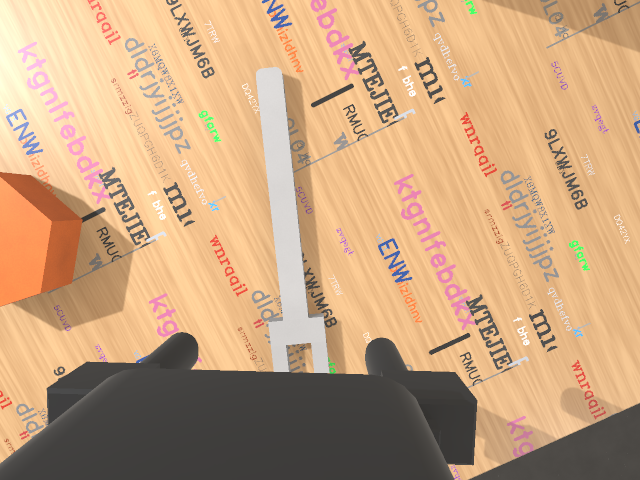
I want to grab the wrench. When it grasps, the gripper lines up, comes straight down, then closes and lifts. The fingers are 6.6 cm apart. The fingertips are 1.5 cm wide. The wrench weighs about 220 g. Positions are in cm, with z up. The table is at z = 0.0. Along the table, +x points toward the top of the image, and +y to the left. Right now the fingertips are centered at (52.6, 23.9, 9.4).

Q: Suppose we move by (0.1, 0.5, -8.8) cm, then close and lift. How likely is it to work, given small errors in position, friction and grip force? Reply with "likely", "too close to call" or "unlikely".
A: likely

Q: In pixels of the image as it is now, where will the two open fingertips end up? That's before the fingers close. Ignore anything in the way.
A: (233, 300) and (343, 303)

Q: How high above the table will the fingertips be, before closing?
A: 0.6 cm

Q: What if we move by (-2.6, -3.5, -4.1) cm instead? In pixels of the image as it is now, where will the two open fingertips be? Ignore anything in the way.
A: (293, 373) and (426, 377)

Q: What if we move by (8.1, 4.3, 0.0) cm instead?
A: (81, 144) and (254, 148)

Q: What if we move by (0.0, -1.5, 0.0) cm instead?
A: (236, 351) and (402, 355)

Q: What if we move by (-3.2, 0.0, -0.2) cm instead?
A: (202, 425) and (363, 430)
